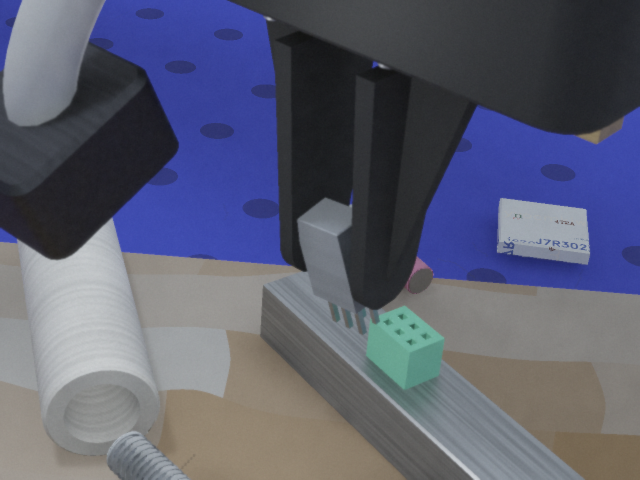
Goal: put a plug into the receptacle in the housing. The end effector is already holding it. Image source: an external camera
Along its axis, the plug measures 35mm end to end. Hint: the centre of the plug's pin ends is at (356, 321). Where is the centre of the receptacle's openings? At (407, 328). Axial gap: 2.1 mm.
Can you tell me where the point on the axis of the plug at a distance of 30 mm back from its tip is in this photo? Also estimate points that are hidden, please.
(333, 229)
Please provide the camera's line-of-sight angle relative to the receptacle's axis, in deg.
53.6°
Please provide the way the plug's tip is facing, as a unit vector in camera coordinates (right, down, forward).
[0.21, 0.82, 0.54]
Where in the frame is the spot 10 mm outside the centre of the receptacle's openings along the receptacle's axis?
(411, 298)
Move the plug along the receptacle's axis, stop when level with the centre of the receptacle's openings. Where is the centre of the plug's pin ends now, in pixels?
(355, 327)
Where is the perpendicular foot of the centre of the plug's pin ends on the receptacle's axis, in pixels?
(408, 322)
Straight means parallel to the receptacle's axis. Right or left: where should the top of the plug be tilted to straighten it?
right
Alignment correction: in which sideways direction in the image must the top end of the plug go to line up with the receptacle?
Right
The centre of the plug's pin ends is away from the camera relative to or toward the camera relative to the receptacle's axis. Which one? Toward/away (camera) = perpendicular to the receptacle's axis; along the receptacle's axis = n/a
toward
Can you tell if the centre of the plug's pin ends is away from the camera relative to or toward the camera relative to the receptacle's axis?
toward
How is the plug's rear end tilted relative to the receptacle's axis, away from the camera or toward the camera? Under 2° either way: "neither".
toward
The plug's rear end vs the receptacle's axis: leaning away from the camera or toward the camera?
toward
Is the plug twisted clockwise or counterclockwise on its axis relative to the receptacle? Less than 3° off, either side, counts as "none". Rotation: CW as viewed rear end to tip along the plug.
counterclockwise
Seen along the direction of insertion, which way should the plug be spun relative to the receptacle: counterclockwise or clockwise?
It should be spun clockwise.
